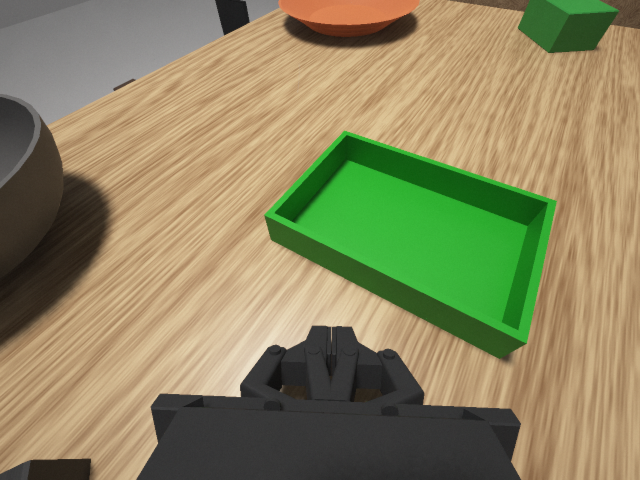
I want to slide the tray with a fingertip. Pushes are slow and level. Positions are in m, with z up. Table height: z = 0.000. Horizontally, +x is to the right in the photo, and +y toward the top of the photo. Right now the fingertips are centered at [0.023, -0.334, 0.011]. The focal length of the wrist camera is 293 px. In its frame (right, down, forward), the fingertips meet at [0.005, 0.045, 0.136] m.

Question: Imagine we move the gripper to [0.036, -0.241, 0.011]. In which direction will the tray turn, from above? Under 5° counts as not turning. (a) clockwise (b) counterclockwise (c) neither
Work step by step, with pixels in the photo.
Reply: The push goes from [331, 336] to [348, 192].
In the photo, it goes mostly up.
The center of mass is at [404, 226]. Projected to the push's height, it's at [405, 222].
The push's line passes left of the center of mass.
Pushing up, left of the center of mass, turns it clockwise.
Answer: a
